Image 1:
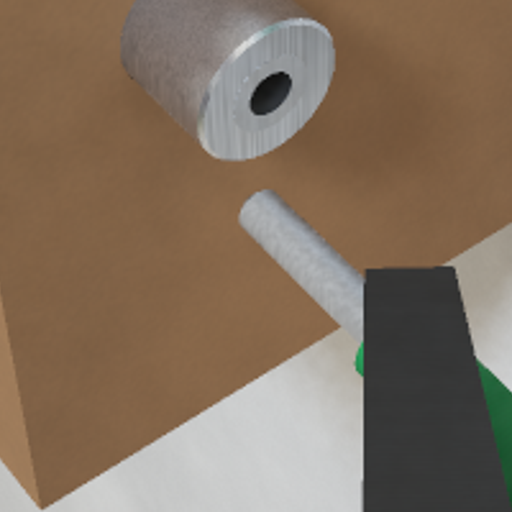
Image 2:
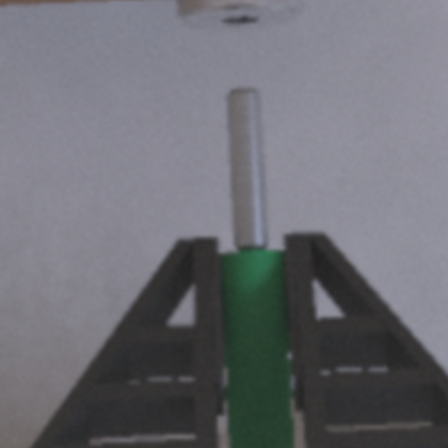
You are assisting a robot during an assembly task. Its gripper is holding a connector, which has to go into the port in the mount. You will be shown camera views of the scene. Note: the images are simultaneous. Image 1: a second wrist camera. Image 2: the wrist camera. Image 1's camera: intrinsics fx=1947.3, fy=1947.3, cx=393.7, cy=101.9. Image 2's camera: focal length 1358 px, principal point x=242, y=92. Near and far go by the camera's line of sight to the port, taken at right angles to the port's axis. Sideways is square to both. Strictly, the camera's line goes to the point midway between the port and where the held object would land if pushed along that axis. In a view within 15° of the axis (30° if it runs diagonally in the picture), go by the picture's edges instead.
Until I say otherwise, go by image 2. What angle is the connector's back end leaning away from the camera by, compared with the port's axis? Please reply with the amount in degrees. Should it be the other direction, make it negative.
0
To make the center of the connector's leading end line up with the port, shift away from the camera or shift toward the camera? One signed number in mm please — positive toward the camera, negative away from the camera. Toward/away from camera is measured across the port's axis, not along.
-8.7
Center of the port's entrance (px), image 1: x=270, y=93
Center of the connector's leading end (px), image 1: x=254, y=204
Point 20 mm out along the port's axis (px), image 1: x=416, y=229
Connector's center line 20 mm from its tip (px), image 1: x=407, y=356
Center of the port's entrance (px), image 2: x=240, y=20
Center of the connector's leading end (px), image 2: x=243, y=89
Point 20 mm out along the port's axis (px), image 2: x=248, y=187
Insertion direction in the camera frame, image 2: [-0.05, -0.99, 0.13]
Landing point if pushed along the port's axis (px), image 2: x=239, y=5
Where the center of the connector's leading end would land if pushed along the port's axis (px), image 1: x=188, y=139
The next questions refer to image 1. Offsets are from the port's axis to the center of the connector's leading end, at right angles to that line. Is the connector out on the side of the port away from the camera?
No
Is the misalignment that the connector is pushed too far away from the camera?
No
